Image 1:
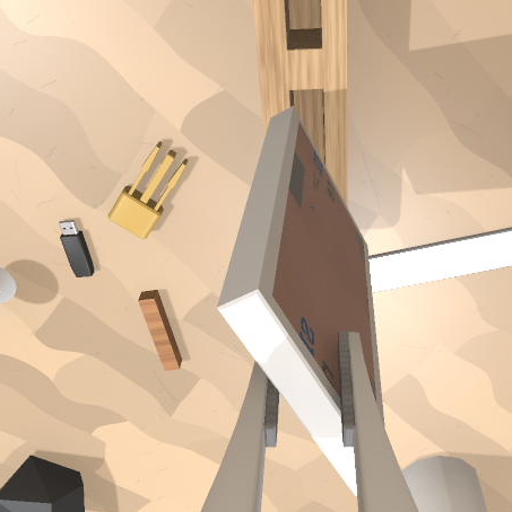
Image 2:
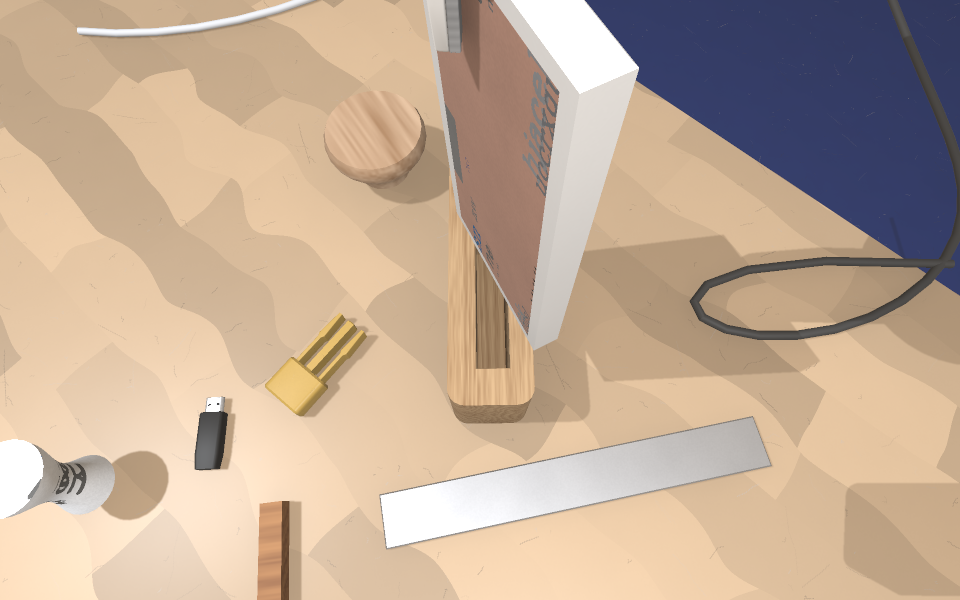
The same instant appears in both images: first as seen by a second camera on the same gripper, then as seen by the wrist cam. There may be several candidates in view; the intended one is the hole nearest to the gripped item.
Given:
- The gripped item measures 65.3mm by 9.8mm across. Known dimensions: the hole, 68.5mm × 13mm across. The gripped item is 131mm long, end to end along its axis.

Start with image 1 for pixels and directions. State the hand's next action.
Roll the gripped item 26° clockwise, as seen from its back end. Shift the gripped item 4.9 mm to the left. Then guide it straight in.
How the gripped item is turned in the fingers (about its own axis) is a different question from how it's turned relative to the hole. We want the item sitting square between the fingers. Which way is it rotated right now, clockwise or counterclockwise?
Right now it's rotated counterclockwise, by 28°.
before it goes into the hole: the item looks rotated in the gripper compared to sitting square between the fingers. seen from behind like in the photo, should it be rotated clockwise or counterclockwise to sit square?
clockwise
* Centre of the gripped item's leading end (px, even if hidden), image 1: (322, 185)
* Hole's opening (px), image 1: (310, 175)
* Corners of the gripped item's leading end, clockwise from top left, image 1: (273, 118), (292, 107), (365, 244), (347, 252)
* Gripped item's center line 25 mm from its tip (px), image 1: (321, 211)
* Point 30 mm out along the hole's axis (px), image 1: (310, 205)
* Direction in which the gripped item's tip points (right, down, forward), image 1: [0.03, -0.59, 0.81]
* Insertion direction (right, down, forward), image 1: [0.00, -0.59, 0.80]
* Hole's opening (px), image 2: (491, 285)
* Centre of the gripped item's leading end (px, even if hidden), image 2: (504, 273)
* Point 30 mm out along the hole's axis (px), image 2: (492, 253)
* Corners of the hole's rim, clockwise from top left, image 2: (475, 212), (505, 212), (510, 367), (476, 368)
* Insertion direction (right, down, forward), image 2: [0.01, 0.36, 0.93]
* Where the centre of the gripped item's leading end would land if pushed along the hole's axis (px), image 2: (503, 284)
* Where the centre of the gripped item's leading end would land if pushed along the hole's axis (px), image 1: (321, 174)
